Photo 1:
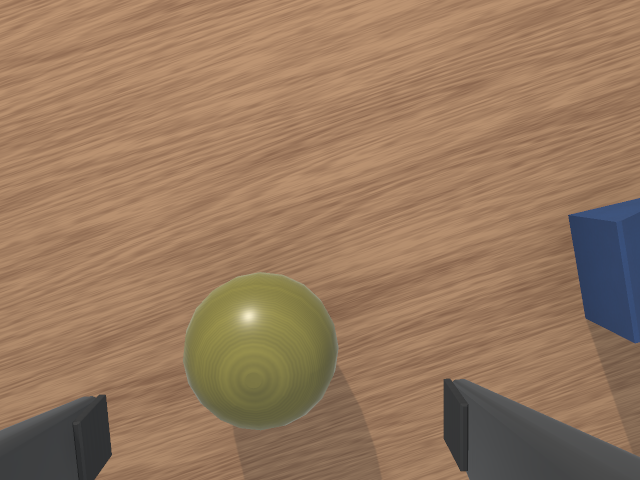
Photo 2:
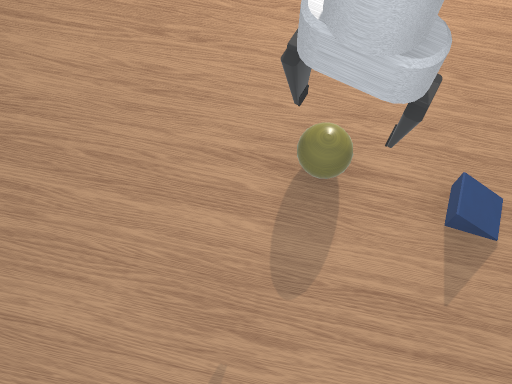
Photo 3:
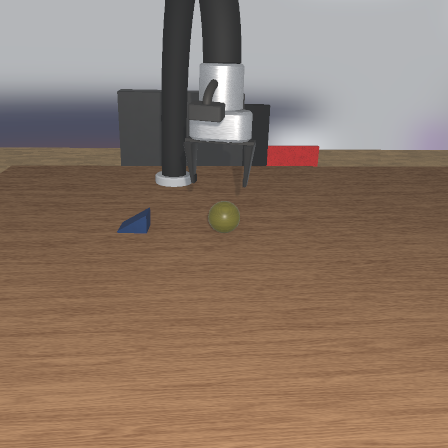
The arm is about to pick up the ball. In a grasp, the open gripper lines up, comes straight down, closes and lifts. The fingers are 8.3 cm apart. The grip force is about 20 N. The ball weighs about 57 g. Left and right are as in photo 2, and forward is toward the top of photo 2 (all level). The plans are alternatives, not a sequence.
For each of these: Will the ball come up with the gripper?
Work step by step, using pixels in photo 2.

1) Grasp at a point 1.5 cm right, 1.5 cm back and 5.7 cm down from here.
Open fingertips: (314, 145) and (390, 182)
Their height above the table: 3.2 cm
Way in: a finger hits the ball at (317, 132).
Answer: No.

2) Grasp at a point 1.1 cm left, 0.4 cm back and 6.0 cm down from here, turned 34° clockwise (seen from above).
Open fingertips: (304, 123) and (346, 189)
Their height above the table: 2.9 cm
Way in: clear.
The fingers overlap it by 2.8 cm from their tips.
Width at the pads: 5.6 cm
Once gripped, the pads press on it about 5° from head-on.
Weight: about 57 g
Center of mass: (324, 150), 0.3 cm horizontally from the middle of where it's gripped
The pads can hold that.
Answer: Yes.

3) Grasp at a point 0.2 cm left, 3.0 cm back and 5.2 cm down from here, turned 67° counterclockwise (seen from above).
Open fingertips: (303, 199) and (368, 152)
Their height above the table: 3.6 cm
Way in: clear.
The fingers overlap it by 0.9 cm from their tips.
They only catch its edge, so the first finger pushes it aside.
Answer: No.

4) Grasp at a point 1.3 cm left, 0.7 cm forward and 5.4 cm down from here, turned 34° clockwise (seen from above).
Open fingertips: (302, 111) and (343, 176)
Their height above the table: 3.4 cm
Way in: clear.
The fingers overlap it by 2.3 cm from their tips.
Width at the pads: 5.4 cm
Once gripped, the pads press on it about 10° from head-on.
Weight: about 57 g
Center of mass: (324, 150), 0.0 cm horizontally from the middle of where it's gripped
The pads can hold that.
Answer: Yes.

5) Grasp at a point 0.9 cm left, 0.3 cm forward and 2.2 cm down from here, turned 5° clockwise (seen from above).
Open fingertips: (294, 108) and (370, 151)
Their height above the table: 6.7 cm
Way in: clear.
Between the pads: nothing. They close 1.0 cm short of it.
Answer: No.

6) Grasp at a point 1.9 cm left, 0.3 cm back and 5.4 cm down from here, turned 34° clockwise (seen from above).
Open fingertips: (297, 119) and (338, 185)
Their height above the table: 3.4 cm
Way in: clear.
The fingers overlap it by 2.2 cm from their tips.
Width at the pads: 5.4 cm
Once gripped, the pads press on it about 15° from head-on.
Weight: about 57 g
Center of mass: (324, 150), 0.9 cm horizontally from the middle of where it's gripped
The pads can hold that.
Answer: Yes.
